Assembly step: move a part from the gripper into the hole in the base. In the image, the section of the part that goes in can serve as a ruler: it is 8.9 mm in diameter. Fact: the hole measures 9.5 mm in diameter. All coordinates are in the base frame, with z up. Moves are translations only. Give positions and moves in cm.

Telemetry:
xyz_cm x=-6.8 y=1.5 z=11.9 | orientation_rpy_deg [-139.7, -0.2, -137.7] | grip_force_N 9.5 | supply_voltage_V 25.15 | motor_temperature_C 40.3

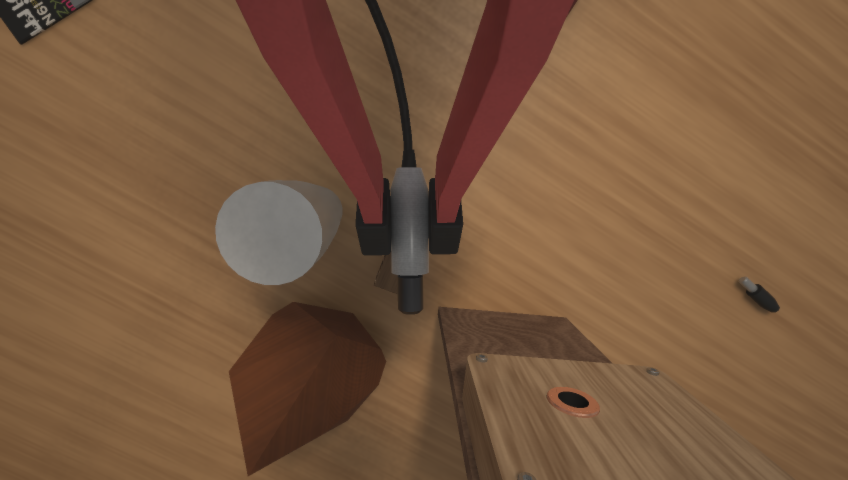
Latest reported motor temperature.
40.3 C
